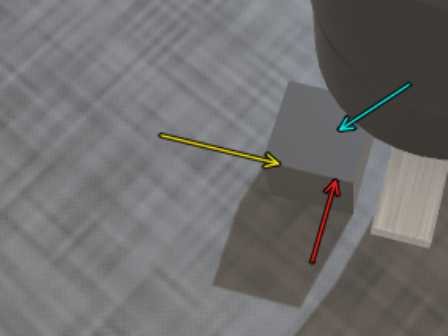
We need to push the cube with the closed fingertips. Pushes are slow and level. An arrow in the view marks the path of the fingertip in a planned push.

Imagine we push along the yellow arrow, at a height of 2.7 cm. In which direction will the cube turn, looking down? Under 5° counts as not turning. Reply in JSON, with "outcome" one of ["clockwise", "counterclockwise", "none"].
{"outcome": "counterclockwise"}
